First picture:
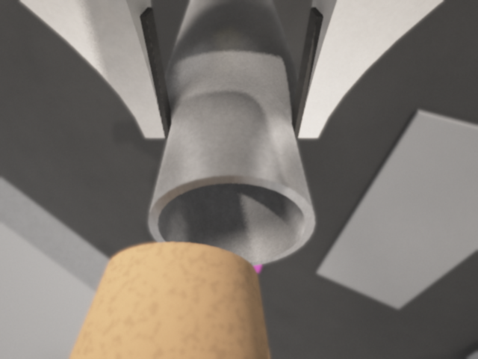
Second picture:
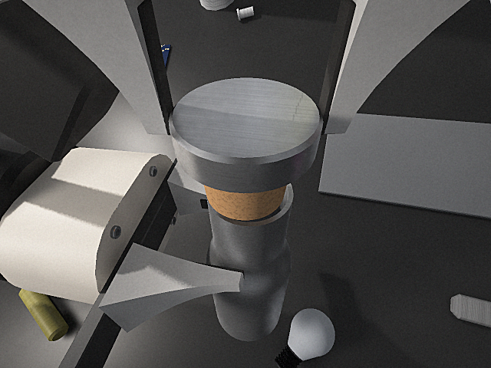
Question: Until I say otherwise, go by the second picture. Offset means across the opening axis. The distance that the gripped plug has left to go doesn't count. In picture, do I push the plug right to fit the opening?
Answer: Yes
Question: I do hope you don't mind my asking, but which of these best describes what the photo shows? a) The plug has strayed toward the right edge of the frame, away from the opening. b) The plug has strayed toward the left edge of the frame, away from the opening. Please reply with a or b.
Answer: b
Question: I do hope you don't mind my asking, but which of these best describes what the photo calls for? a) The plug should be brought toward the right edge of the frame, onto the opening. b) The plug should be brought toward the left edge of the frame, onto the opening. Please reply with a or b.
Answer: a
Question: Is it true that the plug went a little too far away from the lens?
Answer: No
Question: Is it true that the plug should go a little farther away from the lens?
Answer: Yes
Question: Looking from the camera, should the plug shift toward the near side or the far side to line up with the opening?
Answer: Far side
